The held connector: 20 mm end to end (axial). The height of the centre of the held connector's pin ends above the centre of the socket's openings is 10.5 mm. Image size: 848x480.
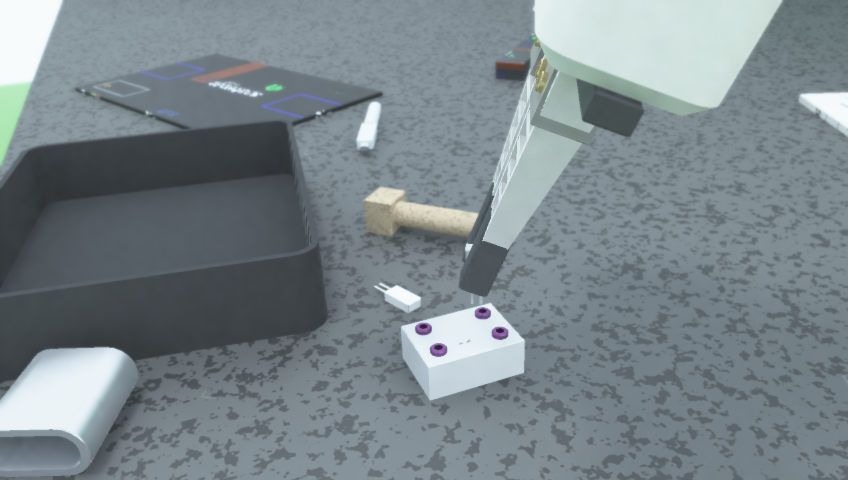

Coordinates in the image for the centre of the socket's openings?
(464, 342)

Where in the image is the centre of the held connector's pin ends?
(476, 303)

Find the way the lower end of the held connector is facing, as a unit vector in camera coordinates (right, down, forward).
[0.04, 0.83, 0.55]

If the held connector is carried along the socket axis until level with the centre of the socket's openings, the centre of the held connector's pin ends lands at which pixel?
(477, 332)

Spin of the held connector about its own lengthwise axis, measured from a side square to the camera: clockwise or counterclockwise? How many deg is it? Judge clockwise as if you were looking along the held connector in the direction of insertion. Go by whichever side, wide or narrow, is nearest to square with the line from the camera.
Hard to tell from this view: probably between 15.0° clockwise and 22.0° counterclockwise. I'd look again from closer, or from another side.

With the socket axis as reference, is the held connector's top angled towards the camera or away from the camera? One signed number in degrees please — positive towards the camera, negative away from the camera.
5.5

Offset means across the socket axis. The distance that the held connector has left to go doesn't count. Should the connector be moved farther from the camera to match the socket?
No

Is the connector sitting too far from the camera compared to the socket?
Yes

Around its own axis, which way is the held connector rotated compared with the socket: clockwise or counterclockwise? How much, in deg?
Unclear from this view: probably between 51.0° clockwise and 15.0° clockwise. A closer look or another angle would help.

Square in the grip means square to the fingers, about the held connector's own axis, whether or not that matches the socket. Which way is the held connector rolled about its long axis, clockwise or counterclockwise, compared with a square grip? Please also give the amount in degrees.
Hard to tell from this view: probably between 29.0° clockwise and 7.0° counterclockwise. A closer look or another angle would help.
